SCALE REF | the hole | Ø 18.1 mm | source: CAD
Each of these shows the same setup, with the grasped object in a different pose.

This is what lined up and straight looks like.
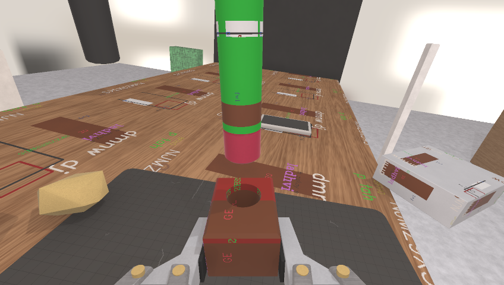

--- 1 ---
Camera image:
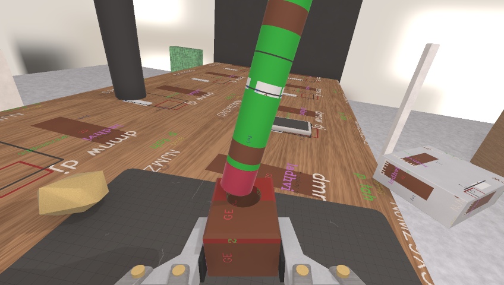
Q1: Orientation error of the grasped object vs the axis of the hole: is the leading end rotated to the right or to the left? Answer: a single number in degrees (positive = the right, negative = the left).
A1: -16
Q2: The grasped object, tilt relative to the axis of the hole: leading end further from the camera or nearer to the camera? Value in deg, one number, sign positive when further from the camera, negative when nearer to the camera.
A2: -6
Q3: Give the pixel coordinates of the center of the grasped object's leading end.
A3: (235, 187)
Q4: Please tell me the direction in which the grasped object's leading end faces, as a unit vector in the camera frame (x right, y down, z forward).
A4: [-0.27, 0.91, 0.32]

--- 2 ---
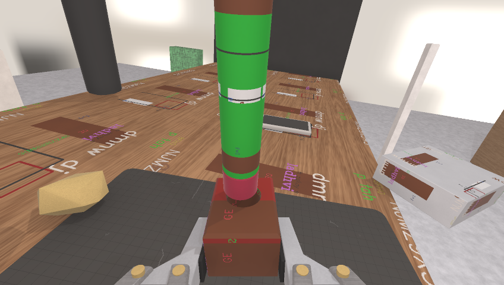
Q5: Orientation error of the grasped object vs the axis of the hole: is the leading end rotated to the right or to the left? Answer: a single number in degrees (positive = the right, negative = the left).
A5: -2
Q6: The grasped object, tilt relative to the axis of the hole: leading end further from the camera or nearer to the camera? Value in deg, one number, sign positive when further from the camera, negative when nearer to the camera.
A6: 10
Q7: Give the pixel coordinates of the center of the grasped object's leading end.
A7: (240, 188)
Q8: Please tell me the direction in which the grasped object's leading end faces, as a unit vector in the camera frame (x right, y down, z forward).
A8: [-0.04, 0.80, 0.60]

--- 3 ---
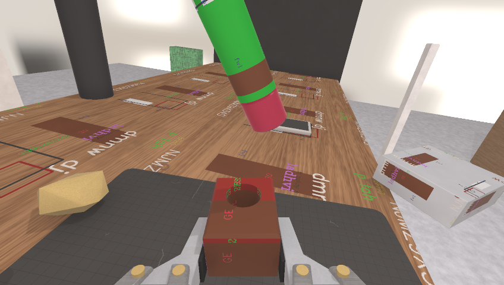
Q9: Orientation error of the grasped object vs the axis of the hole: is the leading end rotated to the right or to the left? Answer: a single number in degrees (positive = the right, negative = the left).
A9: 23
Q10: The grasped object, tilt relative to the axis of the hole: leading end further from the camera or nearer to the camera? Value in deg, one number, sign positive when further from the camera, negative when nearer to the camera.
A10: 2
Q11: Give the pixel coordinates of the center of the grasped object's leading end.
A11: (269, 123)
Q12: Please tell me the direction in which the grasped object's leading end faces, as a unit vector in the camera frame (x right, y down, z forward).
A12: [0.39, 0.81, 0.44]
